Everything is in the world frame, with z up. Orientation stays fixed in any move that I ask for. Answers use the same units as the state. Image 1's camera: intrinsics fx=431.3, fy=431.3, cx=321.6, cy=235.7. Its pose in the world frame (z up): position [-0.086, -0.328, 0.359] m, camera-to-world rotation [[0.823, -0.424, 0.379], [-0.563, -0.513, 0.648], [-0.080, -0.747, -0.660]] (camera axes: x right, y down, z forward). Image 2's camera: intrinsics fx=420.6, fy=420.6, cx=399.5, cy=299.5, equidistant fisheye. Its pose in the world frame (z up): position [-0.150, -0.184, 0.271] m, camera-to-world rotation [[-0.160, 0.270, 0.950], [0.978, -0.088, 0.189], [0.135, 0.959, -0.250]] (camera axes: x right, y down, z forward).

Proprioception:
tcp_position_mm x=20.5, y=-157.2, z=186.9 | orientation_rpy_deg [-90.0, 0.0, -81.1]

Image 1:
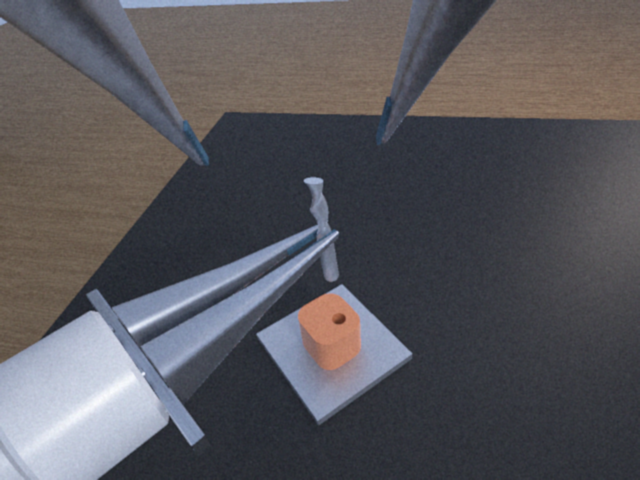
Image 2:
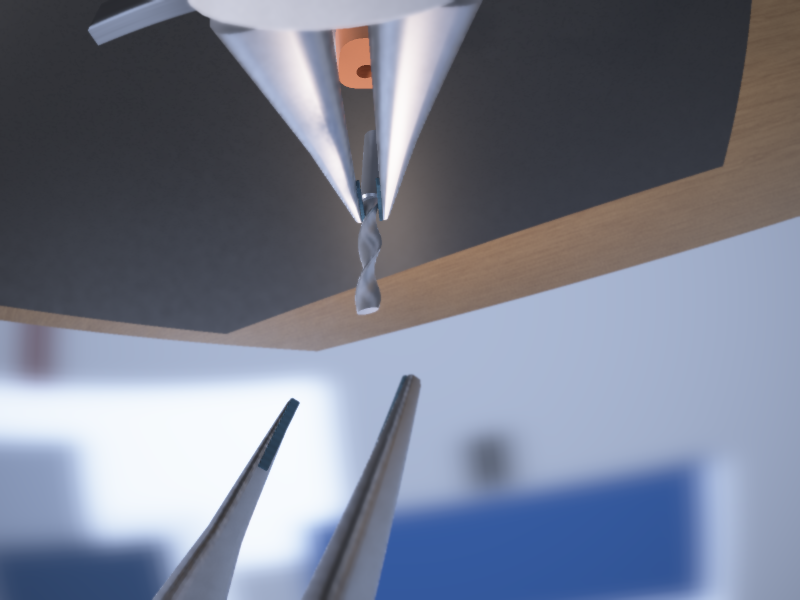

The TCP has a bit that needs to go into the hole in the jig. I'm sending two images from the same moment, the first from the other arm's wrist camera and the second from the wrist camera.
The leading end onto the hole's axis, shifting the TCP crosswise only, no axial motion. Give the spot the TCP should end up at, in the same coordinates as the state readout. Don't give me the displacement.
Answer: x=23.9, y=-156.4, z=186.9

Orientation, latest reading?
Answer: [-90.0, 0.0, -81.1]
